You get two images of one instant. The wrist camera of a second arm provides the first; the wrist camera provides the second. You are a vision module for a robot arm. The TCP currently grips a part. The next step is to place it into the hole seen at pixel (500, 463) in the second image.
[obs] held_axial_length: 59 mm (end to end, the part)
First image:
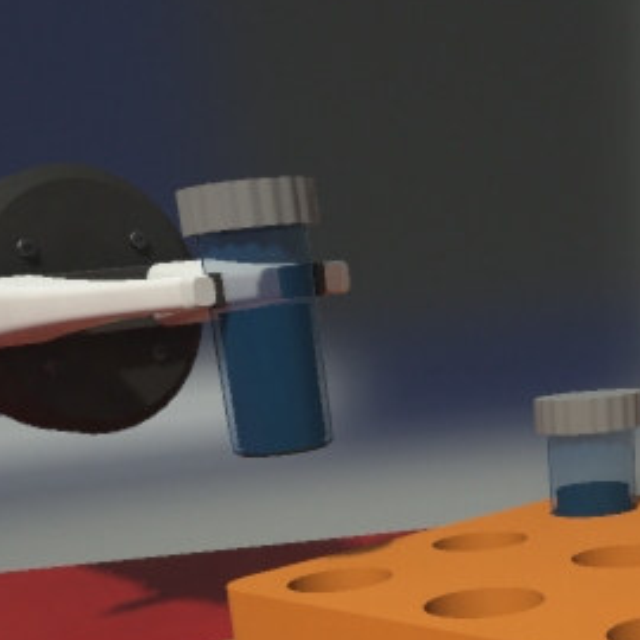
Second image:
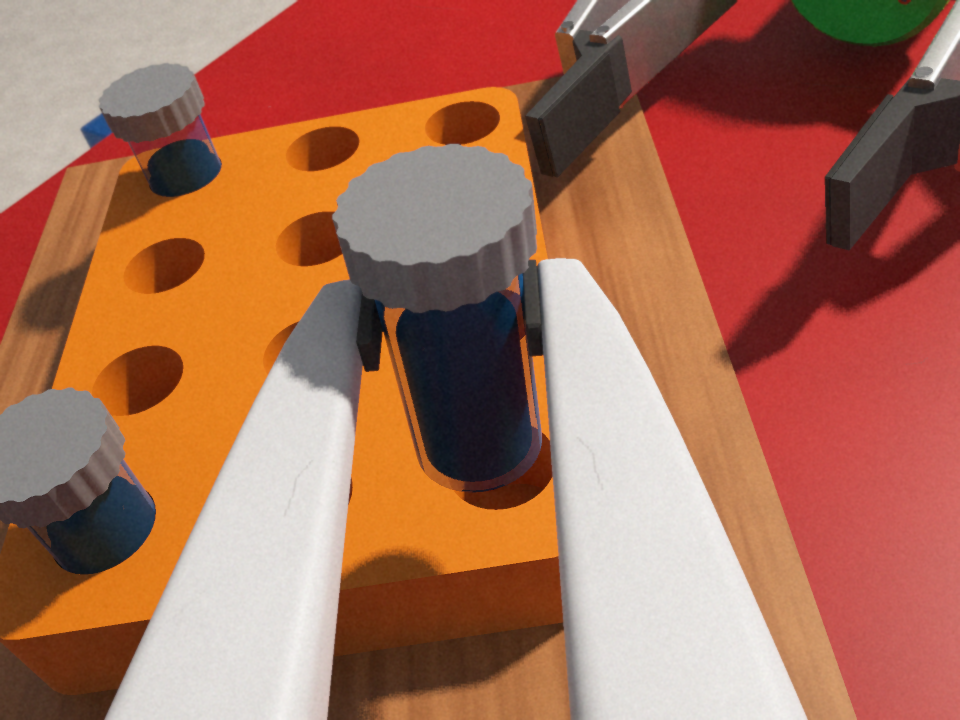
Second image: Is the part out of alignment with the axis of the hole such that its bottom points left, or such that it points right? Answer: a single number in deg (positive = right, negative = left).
-2
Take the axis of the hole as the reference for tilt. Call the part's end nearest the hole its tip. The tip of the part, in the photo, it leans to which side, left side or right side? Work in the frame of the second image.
left
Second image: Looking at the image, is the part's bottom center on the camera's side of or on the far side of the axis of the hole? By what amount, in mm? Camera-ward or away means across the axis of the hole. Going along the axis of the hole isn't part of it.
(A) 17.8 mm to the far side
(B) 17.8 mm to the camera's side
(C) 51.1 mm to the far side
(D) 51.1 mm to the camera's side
B
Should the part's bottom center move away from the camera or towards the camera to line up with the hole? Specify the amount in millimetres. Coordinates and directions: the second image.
17.8 mm away
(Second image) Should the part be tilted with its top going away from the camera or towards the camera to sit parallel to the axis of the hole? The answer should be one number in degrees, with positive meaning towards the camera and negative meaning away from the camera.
1
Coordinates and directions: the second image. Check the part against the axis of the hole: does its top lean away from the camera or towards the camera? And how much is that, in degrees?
1 deg away
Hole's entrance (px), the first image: (339, 579)
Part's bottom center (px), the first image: (283, 448)
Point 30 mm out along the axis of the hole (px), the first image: (324, 452)
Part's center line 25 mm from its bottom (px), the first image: (268, 341)
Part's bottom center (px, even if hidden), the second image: (479, 444)
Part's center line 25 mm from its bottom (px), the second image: (461, 354)
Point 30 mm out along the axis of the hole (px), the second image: (480, 377)
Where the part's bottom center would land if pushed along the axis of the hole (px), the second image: (501, 529)
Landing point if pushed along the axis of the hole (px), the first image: (299, 571)
